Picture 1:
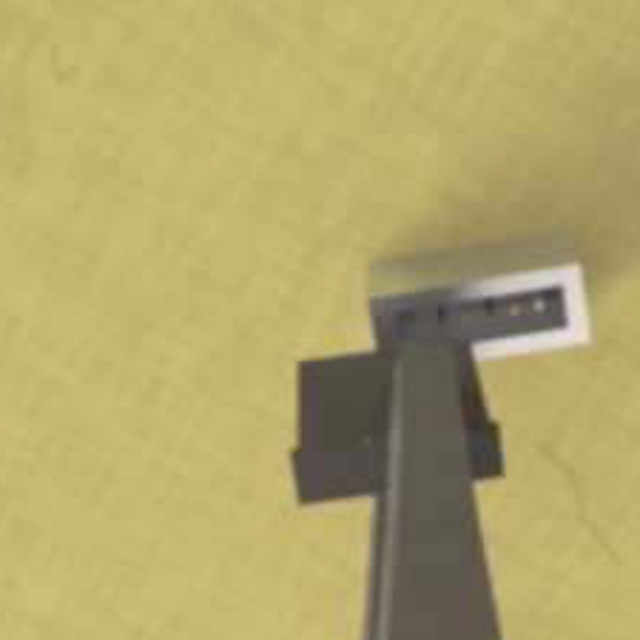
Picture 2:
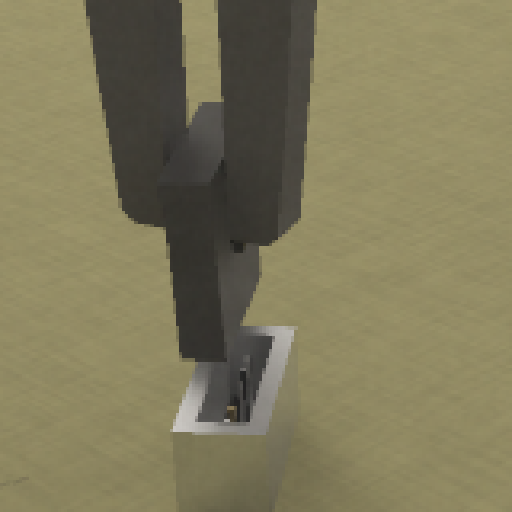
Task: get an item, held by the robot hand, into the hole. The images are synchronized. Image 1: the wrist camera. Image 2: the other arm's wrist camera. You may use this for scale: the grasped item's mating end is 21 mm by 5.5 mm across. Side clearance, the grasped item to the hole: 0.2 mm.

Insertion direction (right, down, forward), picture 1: [-0.01, -0.38, 0.92]
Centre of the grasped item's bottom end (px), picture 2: [222, 317]
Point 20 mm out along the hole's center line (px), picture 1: [489, 397]
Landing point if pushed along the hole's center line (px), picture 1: [386, 362]
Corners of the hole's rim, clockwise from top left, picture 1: [387, 312], [563, 284], [569, 328], [396, 356]
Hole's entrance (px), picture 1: [479, 320]
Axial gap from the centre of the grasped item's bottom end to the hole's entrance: 2 mm
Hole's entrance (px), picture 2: [236, 377]
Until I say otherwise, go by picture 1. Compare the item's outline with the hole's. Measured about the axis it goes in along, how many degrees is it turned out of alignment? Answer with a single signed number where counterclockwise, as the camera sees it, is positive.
-3 degrees
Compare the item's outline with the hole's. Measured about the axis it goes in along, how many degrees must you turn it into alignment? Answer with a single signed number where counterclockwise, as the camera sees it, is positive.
+3 degrees
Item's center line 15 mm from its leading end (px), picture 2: [211, 206]
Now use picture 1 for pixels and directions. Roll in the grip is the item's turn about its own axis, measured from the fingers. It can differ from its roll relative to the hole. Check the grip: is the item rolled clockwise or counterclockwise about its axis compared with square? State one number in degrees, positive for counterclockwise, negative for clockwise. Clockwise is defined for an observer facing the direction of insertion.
16
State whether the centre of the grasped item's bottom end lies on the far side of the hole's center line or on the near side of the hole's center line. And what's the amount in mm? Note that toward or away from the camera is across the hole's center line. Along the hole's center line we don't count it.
5 mm to the far side
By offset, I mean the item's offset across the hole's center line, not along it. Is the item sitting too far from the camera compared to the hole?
Yes
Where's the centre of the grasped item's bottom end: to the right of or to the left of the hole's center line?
Left
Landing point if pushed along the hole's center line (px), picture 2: [223, 328]
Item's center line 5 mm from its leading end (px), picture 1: [388, 387]
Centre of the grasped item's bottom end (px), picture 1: [386, 367]
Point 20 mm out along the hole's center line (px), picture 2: [227, 218]
